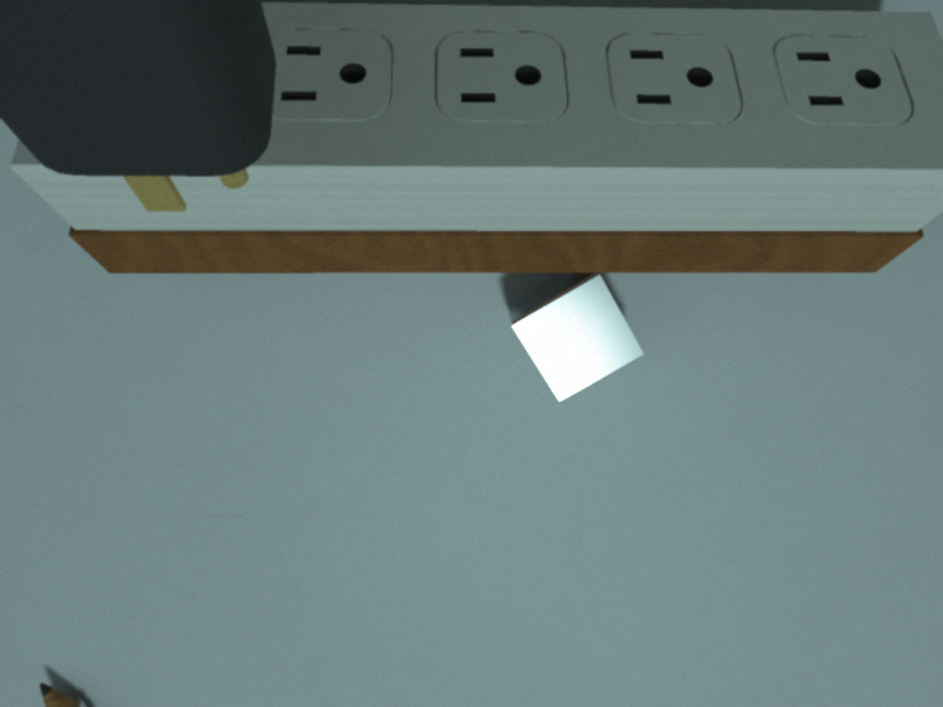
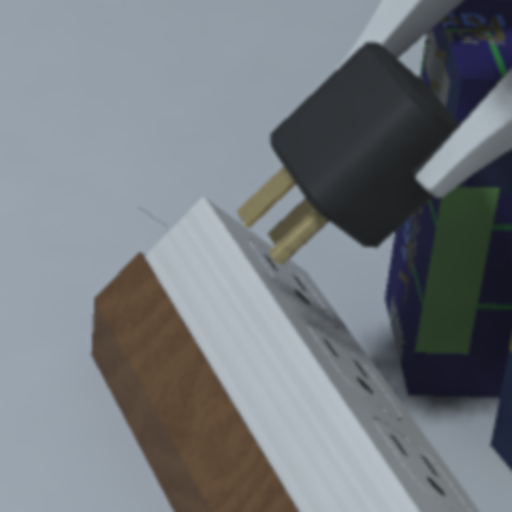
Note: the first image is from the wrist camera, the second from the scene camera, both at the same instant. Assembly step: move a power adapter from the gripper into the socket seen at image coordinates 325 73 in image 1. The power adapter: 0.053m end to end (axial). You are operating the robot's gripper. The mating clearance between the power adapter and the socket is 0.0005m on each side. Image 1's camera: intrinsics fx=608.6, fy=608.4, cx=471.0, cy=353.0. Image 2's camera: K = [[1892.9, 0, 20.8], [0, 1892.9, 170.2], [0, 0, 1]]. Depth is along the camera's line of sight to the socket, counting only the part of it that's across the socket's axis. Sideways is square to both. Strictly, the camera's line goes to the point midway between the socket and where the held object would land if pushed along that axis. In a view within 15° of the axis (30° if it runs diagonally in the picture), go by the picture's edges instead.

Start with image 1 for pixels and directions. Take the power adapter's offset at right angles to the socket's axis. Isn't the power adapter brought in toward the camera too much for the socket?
Yes
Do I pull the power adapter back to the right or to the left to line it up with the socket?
right
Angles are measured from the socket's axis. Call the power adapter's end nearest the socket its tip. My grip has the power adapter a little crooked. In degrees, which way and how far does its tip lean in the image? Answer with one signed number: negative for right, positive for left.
3°
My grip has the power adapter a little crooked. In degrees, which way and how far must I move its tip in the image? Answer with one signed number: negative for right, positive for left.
-3°
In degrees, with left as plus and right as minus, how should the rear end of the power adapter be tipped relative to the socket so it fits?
+3°
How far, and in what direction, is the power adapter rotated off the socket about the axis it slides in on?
2 degrees counterclockwise
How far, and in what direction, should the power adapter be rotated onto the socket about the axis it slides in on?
2 degrees clockwise
